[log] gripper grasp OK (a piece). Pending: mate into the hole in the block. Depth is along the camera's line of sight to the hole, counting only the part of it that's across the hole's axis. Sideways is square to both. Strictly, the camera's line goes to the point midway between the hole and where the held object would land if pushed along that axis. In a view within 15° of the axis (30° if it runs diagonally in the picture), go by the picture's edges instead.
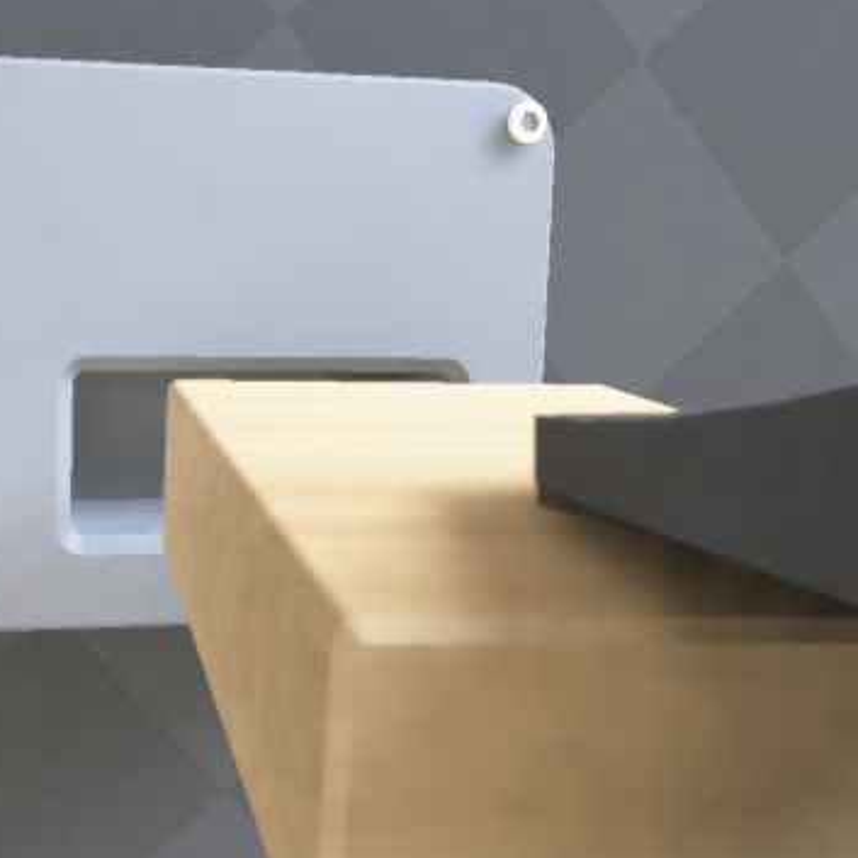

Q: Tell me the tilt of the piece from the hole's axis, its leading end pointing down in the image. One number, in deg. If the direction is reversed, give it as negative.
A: -7

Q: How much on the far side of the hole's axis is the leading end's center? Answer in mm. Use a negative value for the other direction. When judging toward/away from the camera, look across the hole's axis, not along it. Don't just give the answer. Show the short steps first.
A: Leading end at [381, 467], hole at [269, 454]
Gap along the axis ≈ 14.7 mm
Pushed straight in, it lands at [328, 444]
Its miss has a component of 48.2 px away from the camera
Scale that way ≈ 7.27 px/mm
Offset = 48.2 / 7.27 = 6.6 mm
Final answer: 6.6

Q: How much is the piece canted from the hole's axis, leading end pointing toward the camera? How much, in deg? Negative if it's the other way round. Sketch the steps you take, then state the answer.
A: If it were straight, the piece would be seen about 29° from end-on
It's seen about 27° from end-on
Its back end leans 29 - 27 = 2° toward the camera, so its leading end points away from the camera
Final answer: -2

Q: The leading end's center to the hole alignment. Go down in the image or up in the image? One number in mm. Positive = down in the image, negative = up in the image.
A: 4.7
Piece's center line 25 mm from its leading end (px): [490, 552]
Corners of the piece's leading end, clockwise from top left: [174, 386], [595, 391], [579, 545], [169, 543]
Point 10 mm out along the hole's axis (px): [298, 471]
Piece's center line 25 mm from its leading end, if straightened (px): [518, 528]
